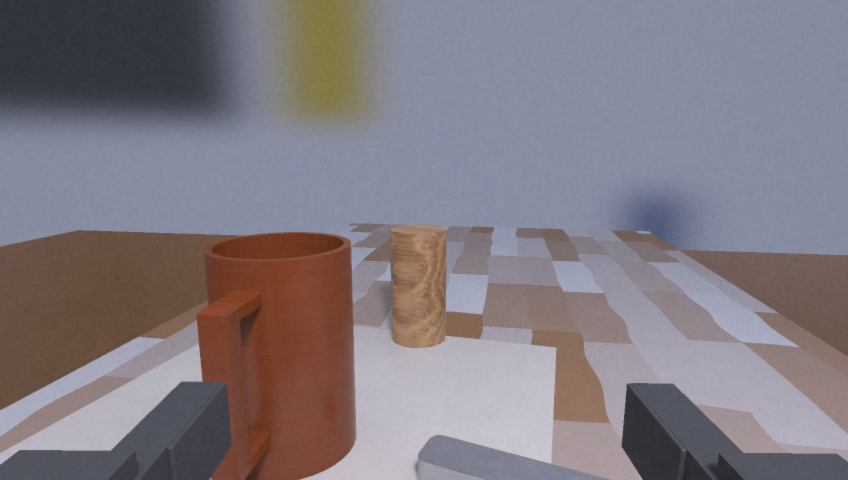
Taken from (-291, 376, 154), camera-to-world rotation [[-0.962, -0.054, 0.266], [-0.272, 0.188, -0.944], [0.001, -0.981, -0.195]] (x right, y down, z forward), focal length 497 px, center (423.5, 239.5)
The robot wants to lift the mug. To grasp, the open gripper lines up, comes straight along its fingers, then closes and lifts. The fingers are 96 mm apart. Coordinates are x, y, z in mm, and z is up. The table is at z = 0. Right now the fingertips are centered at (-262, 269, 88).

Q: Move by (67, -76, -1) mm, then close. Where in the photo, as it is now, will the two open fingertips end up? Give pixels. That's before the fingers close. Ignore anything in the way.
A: (208, 300) and (434, 300)

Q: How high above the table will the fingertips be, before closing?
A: 87 mm

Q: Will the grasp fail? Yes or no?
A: No

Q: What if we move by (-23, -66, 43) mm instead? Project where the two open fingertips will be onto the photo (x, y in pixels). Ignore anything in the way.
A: (403, 208) and (686, 208)

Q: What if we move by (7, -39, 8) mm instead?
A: (286, 324) and (588, 324)

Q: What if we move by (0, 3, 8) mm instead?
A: (220, 389) and (627, 390)

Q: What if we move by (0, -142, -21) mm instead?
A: (406, 309) and (591, 309)

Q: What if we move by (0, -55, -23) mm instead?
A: (333, 392) and (601, 393)

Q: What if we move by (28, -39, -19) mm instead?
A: (235, 393) and (517, 394)
